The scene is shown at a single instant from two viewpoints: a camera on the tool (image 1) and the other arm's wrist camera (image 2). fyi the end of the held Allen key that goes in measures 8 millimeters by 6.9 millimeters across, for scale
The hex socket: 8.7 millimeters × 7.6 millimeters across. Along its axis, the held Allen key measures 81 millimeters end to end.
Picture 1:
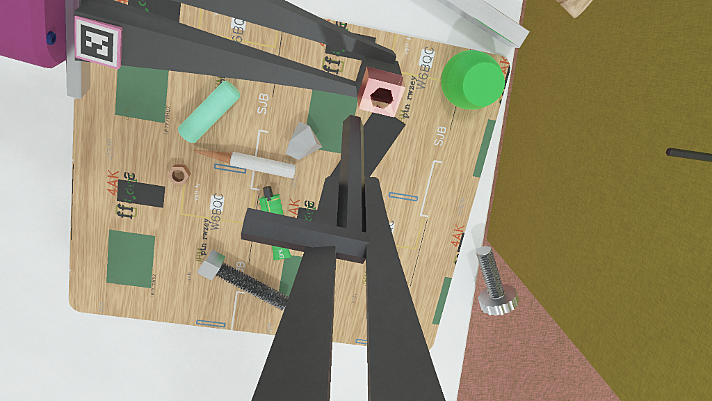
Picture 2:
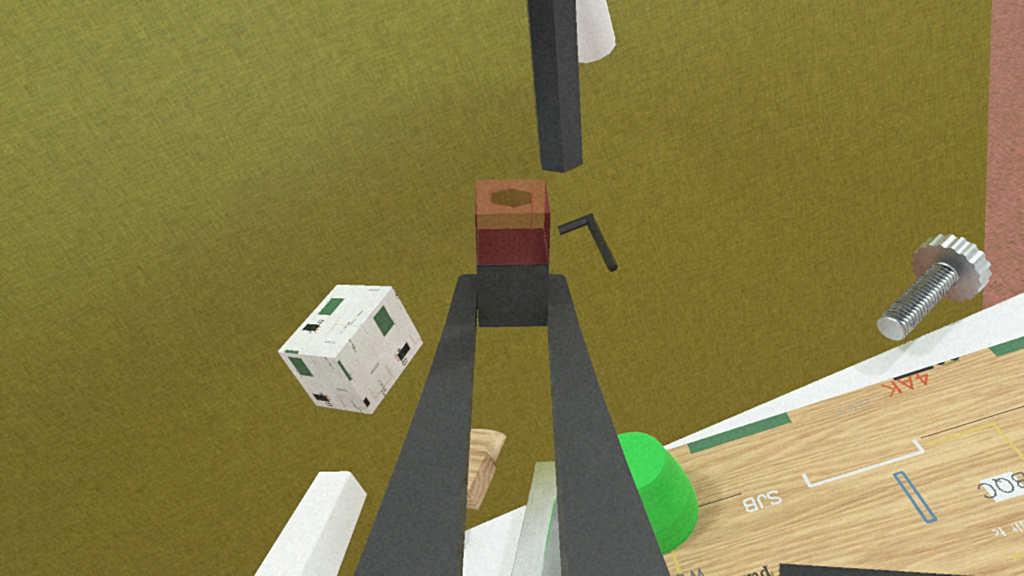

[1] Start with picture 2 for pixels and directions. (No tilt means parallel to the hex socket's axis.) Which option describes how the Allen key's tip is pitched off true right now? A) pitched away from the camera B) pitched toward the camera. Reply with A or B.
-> A
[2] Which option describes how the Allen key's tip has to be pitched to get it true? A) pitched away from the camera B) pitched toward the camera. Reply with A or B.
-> B
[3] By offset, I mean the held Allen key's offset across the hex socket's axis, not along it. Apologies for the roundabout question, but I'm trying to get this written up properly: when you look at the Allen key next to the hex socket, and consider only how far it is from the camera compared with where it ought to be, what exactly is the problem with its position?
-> It's too close to the camera
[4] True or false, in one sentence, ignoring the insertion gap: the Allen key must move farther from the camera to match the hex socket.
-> True, it must move farther from the camera.
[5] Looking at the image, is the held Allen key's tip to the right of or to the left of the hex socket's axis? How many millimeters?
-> right, 8.7 mm
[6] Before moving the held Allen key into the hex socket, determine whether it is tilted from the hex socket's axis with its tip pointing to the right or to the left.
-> right
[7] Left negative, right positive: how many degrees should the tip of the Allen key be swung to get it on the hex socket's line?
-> -5°
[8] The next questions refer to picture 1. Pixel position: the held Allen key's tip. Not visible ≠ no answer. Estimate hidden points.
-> (353, 123)
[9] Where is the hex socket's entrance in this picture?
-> (381, 98)
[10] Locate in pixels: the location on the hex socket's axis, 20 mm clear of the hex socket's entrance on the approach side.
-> (386, 124)
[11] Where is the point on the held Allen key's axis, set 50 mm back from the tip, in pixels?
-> (351, 190)
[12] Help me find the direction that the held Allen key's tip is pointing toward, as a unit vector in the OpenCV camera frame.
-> [0.00, -0.53, 0.85]
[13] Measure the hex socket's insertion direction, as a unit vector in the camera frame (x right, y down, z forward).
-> [-0.05, -0.62, 0.78]
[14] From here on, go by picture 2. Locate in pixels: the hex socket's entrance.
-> (511, 195)
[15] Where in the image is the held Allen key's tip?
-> (561, 163)
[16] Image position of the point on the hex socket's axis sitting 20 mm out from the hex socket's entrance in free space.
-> (511, 90)
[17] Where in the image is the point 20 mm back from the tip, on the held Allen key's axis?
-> (553, 46)
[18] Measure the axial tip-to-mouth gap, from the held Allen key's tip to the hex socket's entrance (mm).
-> 10.4 mm
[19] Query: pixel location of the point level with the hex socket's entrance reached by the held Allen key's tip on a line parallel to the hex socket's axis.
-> (559, 218)
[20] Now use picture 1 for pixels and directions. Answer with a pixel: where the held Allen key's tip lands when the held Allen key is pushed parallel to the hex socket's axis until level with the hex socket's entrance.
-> (351, 110)
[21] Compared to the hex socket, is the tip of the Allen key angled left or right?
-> Right.
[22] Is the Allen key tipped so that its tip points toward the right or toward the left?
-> Its tip points toward the right.
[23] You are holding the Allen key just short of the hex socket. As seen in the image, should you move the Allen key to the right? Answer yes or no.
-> Yes
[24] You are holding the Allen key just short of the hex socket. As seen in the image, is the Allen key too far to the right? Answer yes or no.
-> No
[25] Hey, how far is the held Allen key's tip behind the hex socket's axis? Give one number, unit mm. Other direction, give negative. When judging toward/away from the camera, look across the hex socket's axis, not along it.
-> +3.3
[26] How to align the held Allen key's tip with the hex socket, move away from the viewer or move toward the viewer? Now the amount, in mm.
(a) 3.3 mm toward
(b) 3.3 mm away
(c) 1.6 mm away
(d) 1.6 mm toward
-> a
